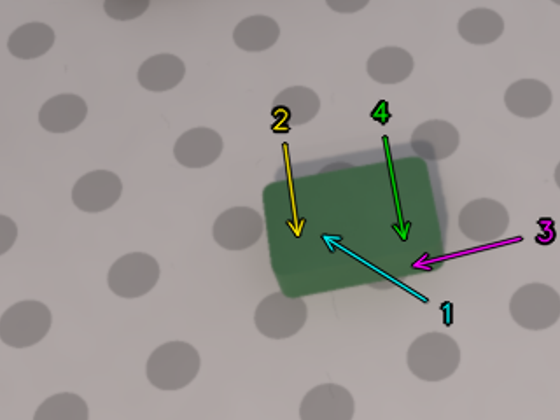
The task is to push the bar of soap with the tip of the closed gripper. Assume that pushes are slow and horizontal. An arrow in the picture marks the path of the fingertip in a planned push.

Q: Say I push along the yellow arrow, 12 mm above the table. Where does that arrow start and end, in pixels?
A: From (284, 144) to (297, 235)

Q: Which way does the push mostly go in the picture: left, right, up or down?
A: down

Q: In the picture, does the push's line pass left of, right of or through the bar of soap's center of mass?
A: Left of it

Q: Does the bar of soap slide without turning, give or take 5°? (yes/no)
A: no
